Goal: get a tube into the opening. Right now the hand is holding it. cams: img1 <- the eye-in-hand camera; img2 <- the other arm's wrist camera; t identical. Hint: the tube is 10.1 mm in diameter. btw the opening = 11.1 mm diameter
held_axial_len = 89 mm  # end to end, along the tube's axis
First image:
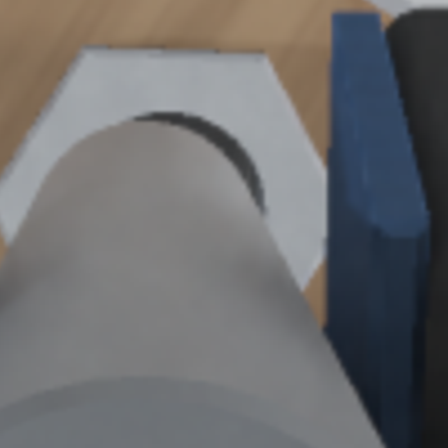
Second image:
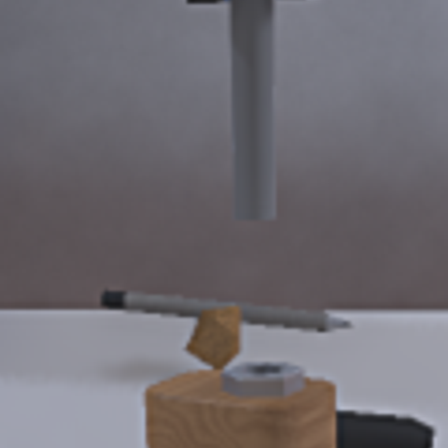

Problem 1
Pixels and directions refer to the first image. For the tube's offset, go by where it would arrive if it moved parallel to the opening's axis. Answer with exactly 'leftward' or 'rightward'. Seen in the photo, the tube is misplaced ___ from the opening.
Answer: leftward

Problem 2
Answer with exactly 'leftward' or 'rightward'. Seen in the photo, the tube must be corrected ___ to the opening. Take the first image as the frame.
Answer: rightward

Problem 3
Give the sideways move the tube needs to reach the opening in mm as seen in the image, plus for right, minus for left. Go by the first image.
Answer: +1 mm

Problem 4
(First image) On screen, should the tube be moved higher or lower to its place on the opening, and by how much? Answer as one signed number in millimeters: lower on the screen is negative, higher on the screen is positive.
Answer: -2 mm

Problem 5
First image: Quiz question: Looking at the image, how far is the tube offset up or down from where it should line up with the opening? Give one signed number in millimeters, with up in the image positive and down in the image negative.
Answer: +2 mm

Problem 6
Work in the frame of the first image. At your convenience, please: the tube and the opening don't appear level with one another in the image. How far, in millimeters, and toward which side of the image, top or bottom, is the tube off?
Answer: Toward the top, 2 mm
